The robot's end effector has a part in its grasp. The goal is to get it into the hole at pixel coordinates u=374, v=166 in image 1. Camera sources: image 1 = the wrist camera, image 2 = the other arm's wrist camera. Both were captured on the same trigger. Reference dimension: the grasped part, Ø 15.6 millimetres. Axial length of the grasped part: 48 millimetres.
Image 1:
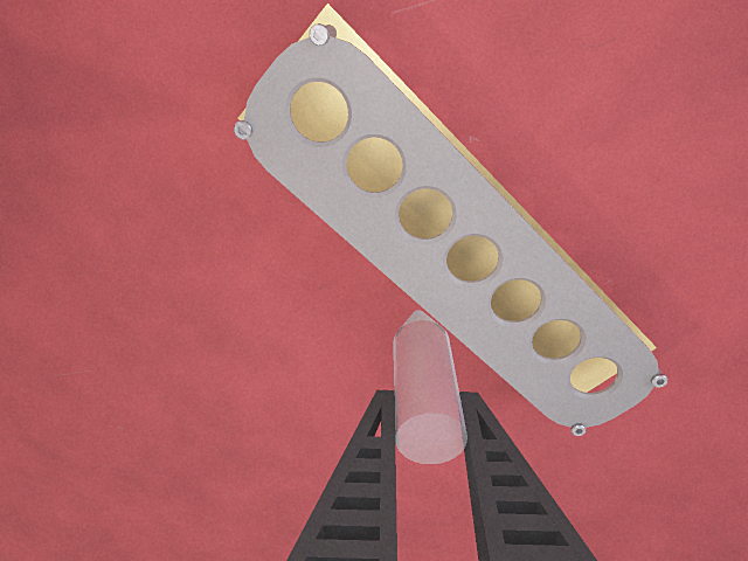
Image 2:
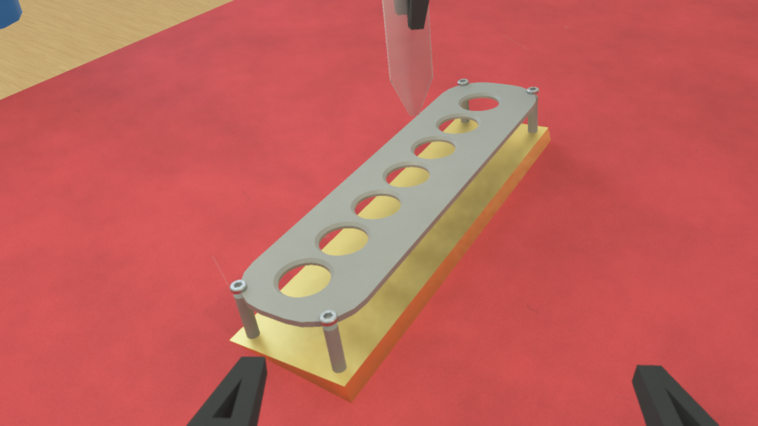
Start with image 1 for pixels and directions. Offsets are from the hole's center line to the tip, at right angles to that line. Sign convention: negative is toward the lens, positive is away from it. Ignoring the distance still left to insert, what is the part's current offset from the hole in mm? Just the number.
34.8

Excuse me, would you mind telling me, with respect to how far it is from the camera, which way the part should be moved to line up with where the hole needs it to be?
Nearer the camera

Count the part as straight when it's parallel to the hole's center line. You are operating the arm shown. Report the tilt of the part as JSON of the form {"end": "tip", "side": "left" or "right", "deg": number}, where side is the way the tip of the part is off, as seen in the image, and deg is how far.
{"end": "tip", "side": "left", "deg": 2.2}

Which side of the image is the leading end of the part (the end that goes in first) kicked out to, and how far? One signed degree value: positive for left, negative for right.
2.2°

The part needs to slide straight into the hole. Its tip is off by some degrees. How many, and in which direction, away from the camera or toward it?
1.7 degrees, toward the camera.

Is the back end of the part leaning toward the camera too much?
No

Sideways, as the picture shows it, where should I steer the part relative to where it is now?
Further left
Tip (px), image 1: (418, 315)
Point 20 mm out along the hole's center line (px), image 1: (370, 184)
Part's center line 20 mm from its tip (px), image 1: (422, 357)
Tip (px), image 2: (414, 114)
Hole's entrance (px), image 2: (342, 237)
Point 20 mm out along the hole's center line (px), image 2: (334, 192)
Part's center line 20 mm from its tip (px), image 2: (410, 61)
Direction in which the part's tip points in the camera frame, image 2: [0.10, 0.85, 0.52]
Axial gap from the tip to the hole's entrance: 0.0367 m
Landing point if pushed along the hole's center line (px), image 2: (422, 197)
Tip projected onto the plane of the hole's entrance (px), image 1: (416, 262)
